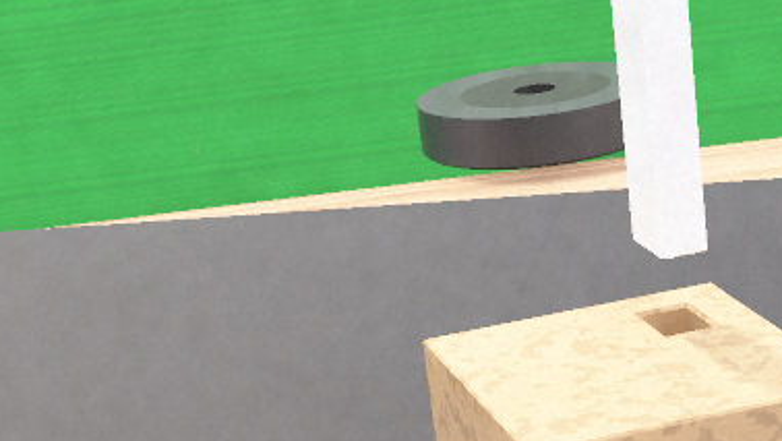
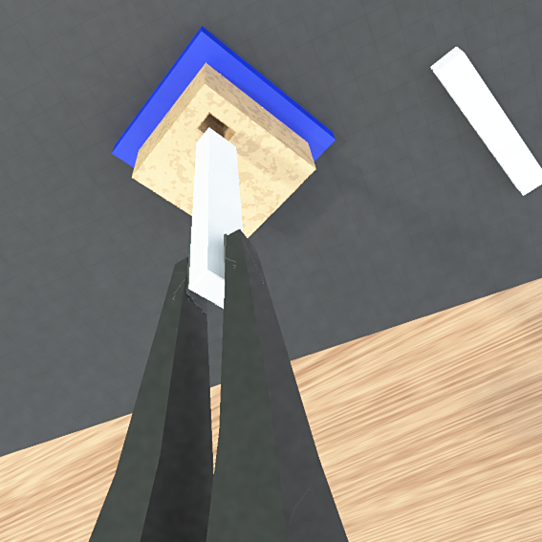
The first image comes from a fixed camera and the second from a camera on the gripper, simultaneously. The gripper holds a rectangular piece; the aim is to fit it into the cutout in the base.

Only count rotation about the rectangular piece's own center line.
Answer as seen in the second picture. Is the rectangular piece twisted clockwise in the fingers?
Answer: no
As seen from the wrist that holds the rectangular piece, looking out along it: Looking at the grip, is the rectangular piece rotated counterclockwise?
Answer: yes
